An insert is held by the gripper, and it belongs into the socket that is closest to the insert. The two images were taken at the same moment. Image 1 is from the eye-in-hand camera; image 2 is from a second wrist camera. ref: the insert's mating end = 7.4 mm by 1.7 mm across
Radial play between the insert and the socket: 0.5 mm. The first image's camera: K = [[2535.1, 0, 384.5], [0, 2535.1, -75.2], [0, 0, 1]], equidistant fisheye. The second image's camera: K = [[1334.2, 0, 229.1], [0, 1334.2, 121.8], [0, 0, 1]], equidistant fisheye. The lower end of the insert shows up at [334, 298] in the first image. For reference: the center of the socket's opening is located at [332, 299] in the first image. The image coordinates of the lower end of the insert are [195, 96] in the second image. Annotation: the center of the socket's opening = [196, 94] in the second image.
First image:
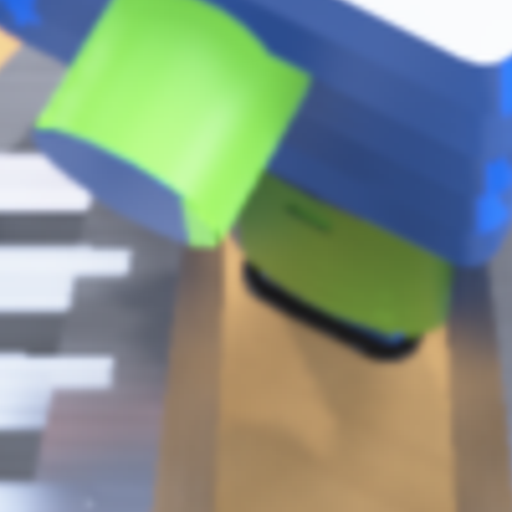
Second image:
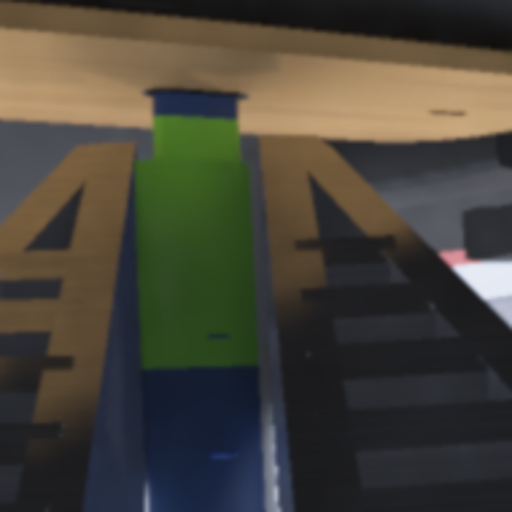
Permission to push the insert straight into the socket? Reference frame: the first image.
Yes. It's lined up and straight, so push it straight in.

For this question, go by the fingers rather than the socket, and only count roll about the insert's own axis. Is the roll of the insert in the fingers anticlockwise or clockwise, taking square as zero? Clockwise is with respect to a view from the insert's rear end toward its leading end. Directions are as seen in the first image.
clockwise

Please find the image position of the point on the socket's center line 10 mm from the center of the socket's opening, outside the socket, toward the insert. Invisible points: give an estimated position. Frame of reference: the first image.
[332, 238]

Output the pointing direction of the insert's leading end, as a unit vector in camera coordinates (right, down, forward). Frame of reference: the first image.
[-0.02, 0.40, 0.92]

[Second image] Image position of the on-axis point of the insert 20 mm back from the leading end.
[206, 350]

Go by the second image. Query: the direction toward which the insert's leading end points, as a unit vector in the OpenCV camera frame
[-0.05, -0.98, 0.21]

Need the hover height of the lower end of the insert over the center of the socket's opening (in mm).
0.2

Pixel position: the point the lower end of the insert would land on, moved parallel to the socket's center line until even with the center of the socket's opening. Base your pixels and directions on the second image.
[195, 94]

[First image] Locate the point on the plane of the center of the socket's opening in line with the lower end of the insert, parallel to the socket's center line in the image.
[334, 299]
